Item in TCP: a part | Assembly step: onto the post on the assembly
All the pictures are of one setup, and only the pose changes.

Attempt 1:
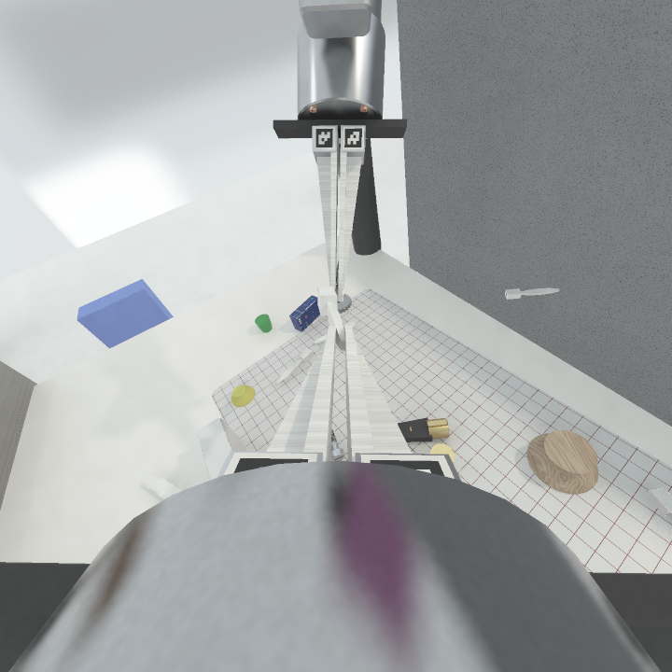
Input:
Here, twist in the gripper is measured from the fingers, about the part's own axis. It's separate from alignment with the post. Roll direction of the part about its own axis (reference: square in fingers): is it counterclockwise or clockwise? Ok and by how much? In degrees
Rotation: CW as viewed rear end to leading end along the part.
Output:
0°
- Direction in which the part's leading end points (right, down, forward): [-0.14, -0.41, 0.90]

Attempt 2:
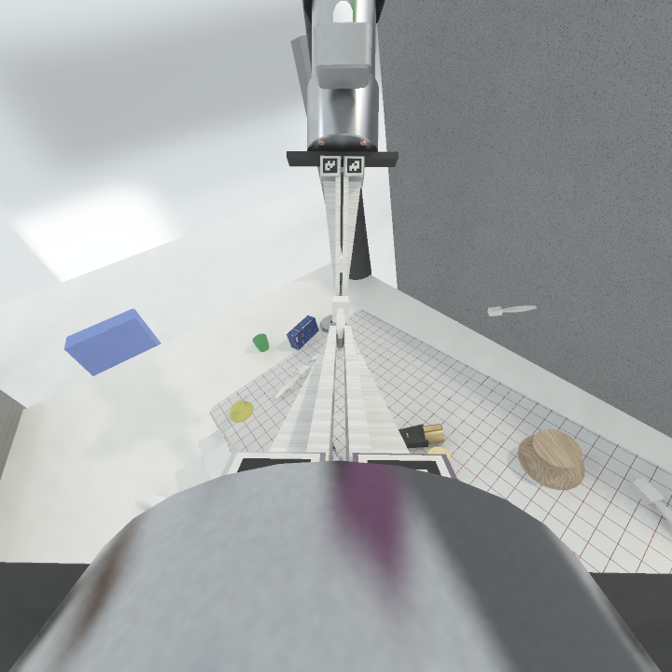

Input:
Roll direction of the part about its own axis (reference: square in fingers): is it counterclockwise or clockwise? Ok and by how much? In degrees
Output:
0°
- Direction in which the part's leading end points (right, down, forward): [0.01, -0.32, 0.95]

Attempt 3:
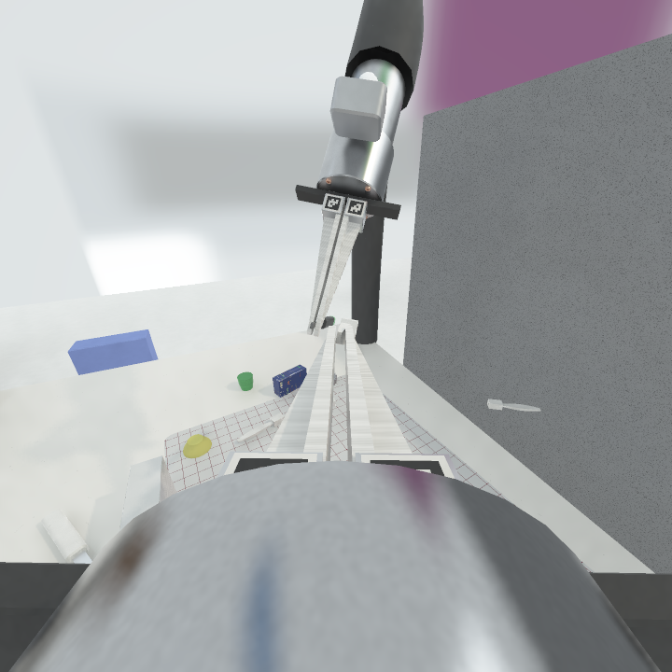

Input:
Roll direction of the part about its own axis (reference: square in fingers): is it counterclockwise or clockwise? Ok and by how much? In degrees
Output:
11° clockwise
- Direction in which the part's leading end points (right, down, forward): [0.10, -0.07, 0.99]

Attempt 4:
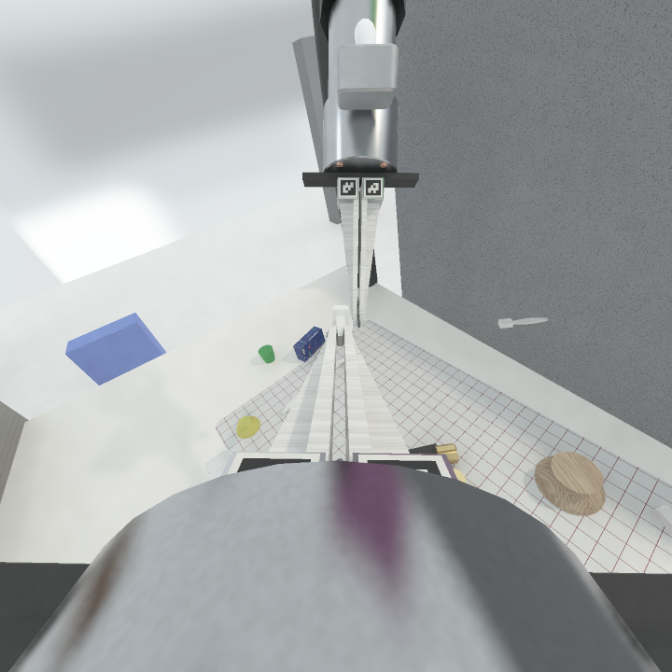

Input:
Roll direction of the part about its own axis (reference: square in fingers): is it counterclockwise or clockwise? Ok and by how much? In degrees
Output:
0°
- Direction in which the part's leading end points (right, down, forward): [0.01, -0.22, 0.98]

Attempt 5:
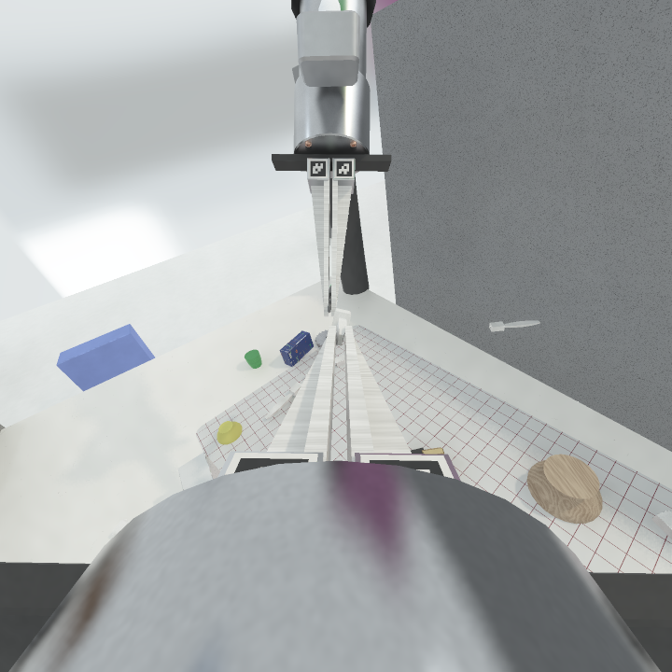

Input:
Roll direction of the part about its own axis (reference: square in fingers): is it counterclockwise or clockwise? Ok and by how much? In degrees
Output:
12° clockwise
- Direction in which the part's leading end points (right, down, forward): [0.01, -0.18, 0.98]

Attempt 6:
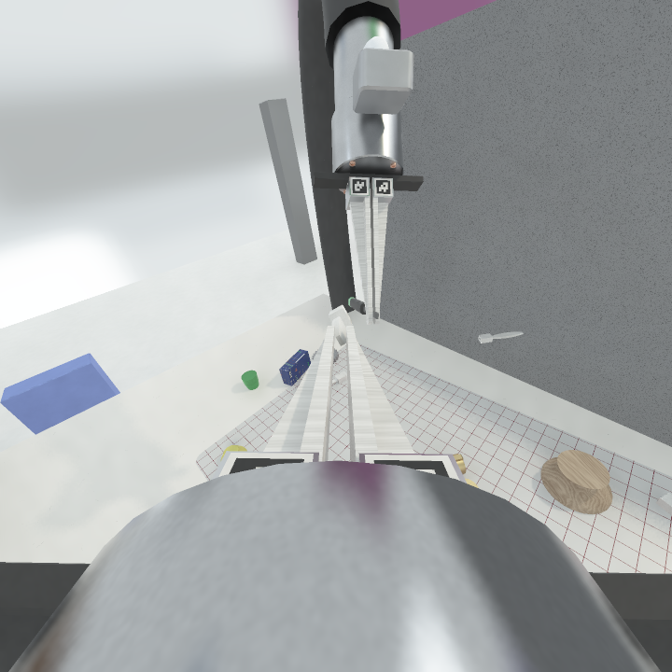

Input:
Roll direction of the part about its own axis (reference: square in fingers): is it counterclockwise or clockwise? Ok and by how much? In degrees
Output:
30° counterclockwise
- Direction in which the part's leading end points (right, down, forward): [0.01, -0.20, 0.98]

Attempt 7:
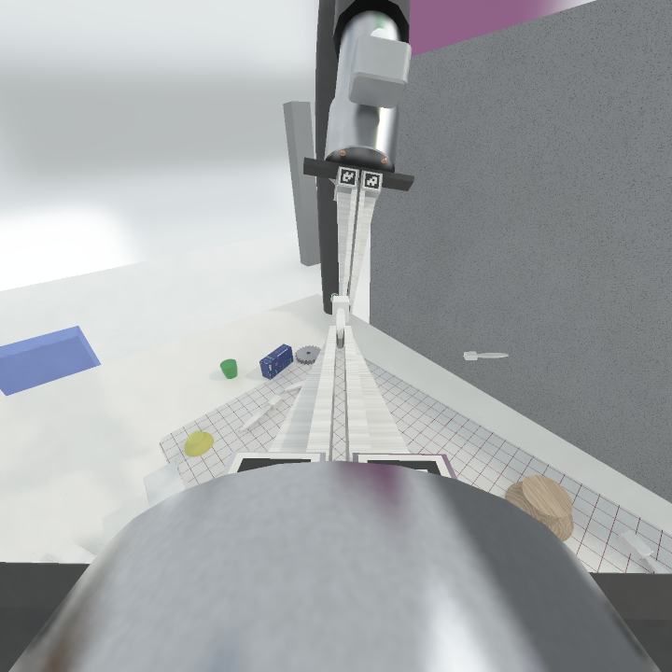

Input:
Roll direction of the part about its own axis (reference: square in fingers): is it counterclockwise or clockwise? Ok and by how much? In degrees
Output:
0°
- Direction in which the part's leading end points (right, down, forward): [0.01, -0.32, 0.95]

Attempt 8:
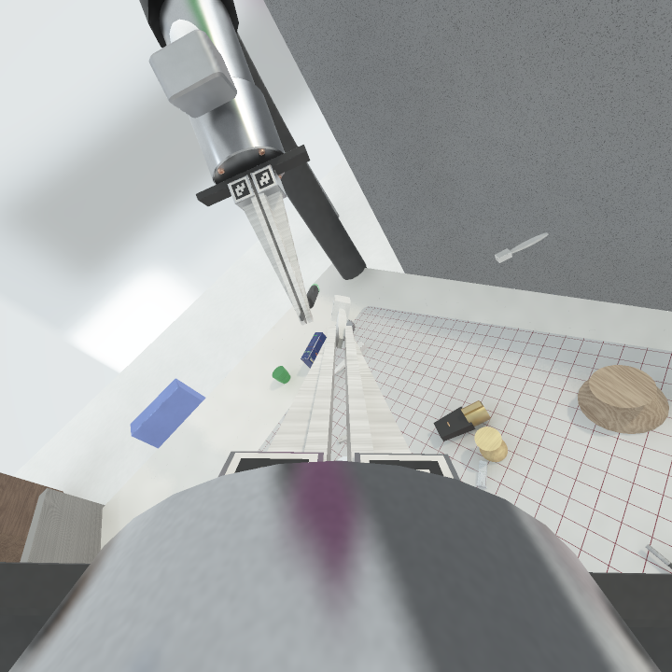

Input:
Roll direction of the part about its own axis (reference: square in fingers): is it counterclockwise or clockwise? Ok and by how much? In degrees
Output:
10° clockwise
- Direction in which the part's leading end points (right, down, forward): [0.01, -0.32, 0.95]
